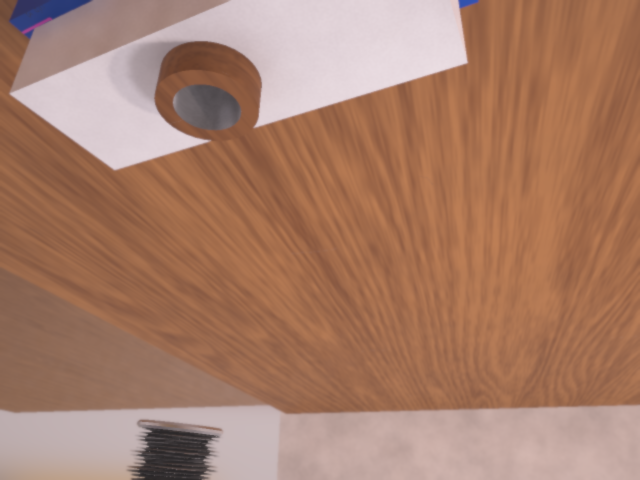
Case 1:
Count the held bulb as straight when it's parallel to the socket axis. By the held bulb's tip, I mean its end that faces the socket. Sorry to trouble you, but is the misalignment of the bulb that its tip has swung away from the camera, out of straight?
No

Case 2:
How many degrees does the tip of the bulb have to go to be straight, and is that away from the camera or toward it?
6°, away from the camera

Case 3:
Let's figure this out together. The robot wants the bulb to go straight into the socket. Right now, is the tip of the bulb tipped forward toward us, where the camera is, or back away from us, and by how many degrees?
Forward toward us, 6 degrees.

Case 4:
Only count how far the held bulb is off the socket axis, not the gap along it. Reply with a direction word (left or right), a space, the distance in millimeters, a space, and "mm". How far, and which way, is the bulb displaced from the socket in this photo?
right 4 mm

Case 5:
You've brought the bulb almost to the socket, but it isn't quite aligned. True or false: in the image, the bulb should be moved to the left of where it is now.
True

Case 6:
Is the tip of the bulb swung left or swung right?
It's swung right.

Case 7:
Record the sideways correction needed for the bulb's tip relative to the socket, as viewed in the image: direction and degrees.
Left, 3°

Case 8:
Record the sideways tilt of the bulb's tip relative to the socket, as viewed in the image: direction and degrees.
Right, 3°

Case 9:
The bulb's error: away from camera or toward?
Toward the camera.

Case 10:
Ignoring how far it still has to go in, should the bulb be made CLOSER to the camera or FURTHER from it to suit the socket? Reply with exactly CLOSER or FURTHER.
FURTHER
